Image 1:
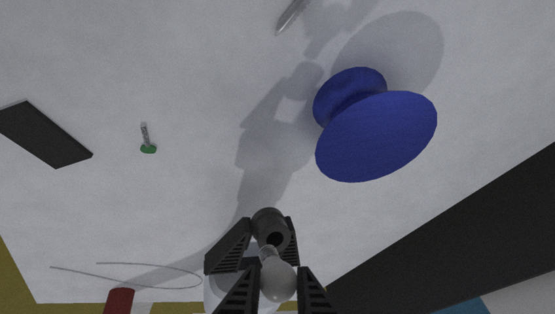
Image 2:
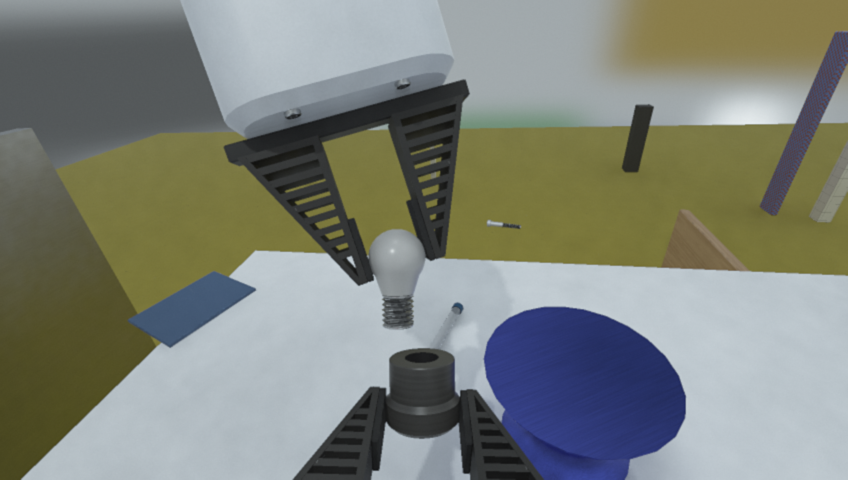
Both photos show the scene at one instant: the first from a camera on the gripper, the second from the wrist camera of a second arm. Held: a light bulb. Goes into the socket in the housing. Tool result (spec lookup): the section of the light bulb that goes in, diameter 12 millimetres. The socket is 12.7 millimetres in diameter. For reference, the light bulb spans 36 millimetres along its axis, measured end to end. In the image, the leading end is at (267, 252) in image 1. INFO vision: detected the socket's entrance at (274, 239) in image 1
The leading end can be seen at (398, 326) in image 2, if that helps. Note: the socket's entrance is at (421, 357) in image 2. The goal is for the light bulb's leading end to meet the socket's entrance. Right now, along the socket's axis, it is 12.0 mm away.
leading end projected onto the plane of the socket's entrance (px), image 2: (398, 358)
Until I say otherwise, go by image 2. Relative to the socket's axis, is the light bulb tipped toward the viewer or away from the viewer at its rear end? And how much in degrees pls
0 degrees
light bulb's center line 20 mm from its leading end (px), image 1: (275, 274)
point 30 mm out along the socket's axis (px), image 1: (288, 269)
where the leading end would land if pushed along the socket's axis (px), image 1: (263, 241)
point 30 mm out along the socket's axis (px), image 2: (420, 276)
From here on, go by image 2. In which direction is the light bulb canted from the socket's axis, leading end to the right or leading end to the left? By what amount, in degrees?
0 degrees
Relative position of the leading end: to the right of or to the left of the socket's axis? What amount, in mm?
8.5 mm left
